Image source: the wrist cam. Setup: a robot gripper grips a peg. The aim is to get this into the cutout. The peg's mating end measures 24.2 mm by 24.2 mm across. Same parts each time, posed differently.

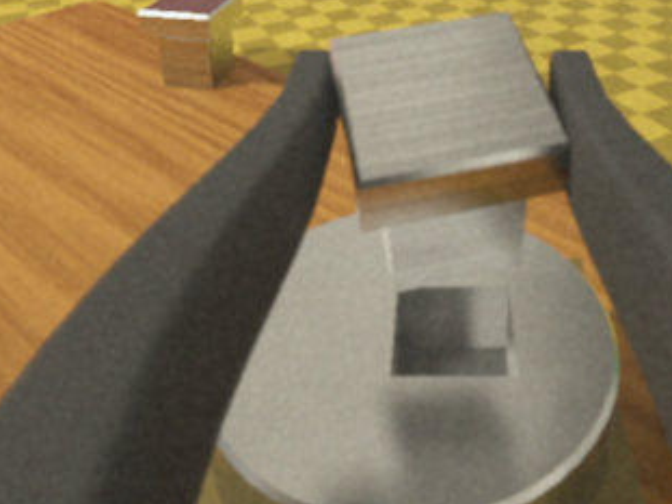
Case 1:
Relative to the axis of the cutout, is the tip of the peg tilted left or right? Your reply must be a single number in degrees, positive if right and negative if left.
0
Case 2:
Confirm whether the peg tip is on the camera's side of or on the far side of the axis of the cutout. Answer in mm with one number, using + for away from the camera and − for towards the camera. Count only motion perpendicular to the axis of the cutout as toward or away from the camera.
0.8
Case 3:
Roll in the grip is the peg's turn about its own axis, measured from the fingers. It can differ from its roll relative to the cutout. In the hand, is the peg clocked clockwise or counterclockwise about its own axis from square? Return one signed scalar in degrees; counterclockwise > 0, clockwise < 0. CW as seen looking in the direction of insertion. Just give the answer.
13

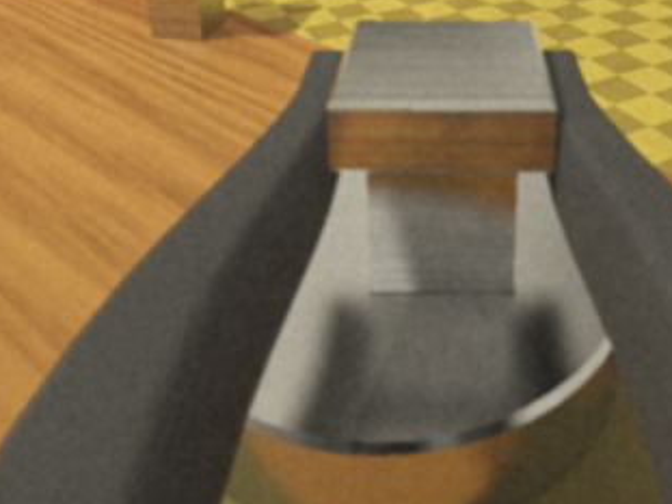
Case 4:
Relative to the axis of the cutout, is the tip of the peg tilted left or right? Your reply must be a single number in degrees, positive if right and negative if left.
0
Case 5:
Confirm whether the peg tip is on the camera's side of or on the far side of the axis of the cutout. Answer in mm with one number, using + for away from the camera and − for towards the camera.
-0.1
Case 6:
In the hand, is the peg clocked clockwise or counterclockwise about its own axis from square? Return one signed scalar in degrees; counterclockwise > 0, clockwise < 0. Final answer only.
-1

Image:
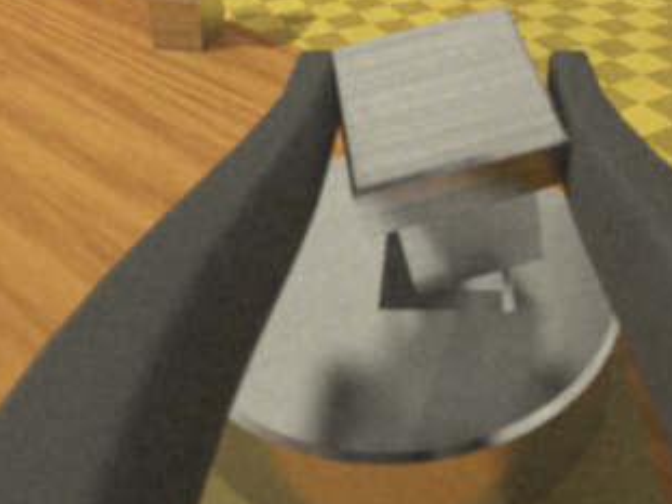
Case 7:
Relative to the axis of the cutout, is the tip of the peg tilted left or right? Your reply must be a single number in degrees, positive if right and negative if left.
7
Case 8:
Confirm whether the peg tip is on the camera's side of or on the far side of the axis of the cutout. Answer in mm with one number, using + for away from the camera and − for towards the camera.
3.8
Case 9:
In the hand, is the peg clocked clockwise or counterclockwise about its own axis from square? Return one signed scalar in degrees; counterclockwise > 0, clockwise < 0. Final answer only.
13

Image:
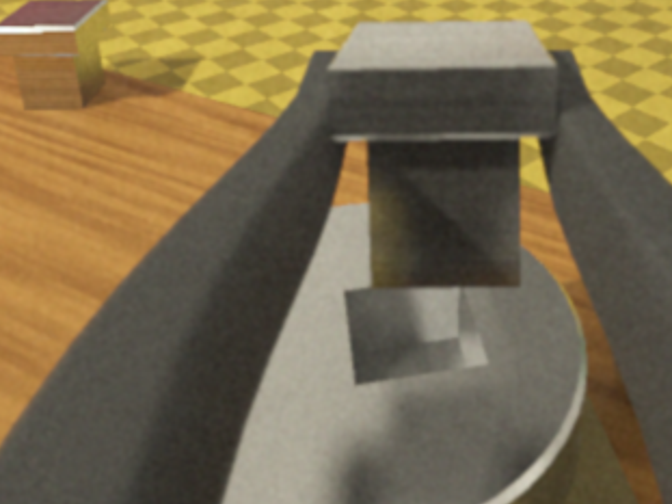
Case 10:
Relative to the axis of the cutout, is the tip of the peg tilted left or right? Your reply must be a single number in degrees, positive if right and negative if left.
1
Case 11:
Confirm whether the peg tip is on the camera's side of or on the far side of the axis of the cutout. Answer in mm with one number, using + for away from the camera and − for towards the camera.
-7.7
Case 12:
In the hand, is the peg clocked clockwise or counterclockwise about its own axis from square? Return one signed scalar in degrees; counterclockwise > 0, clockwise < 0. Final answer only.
0

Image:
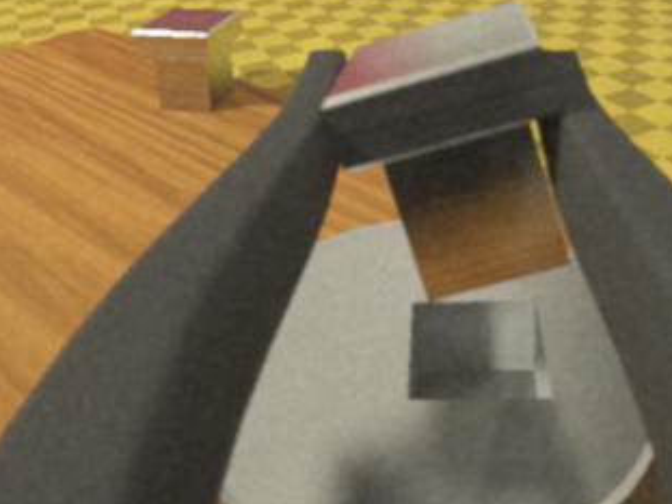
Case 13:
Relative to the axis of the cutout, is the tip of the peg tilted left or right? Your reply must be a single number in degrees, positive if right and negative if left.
16
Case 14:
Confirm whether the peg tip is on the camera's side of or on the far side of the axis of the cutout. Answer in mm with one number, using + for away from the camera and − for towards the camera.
0.8
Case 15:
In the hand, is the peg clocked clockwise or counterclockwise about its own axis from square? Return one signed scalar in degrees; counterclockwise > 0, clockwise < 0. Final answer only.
-1

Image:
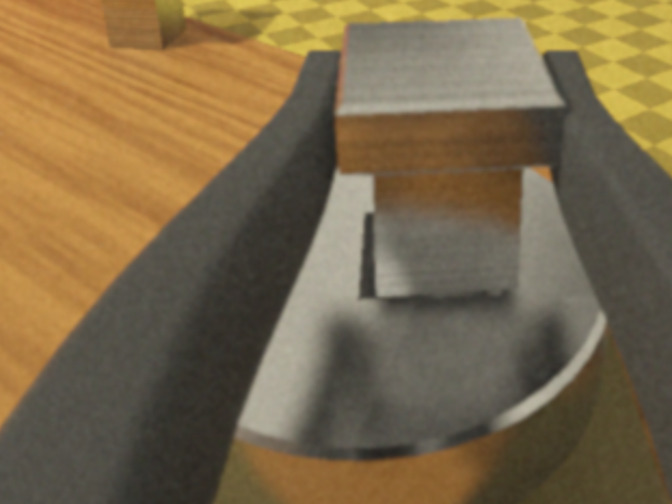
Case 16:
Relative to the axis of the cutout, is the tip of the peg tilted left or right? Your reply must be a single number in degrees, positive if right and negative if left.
0
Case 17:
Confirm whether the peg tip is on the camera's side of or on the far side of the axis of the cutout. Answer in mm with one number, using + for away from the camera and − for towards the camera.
-1.4
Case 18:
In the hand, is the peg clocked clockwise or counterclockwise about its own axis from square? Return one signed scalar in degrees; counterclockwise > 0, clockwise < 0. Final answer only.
5

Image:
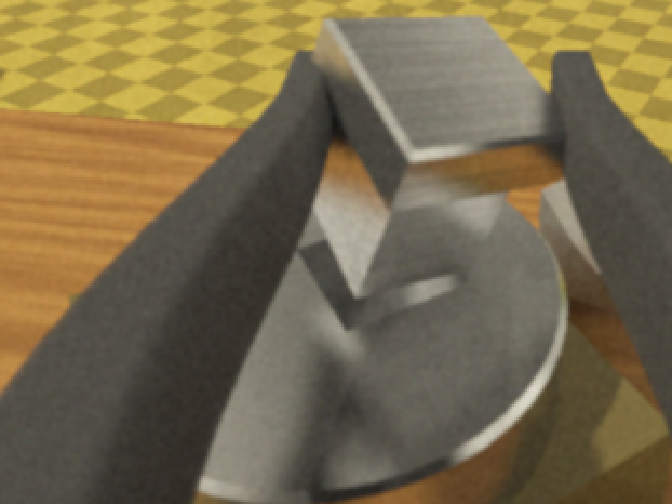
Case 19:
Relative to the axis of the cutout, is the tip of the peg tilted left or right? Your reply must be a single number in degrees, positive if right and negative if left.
-18
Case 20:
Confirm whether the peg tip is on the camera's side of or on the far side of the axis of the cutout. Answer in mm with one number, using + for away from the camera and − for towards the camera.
2.0
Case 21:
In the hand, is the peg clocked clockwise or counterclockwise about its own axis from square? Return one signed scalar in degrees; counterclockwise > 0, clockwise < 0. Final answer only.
29

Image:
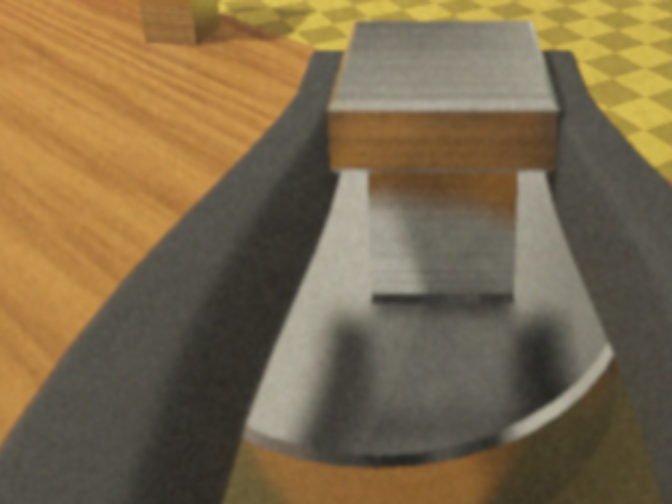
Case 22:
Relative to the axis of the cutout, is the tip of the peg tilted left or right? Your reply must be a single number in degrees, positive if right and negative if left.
0
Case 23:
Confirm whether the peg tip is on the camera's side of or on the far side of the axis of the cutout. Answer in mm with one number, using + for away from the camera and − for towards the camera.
0.0
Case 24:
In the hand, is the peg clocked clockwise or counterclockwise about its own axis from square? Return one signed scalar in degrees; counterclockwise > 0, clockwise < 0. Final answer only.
0
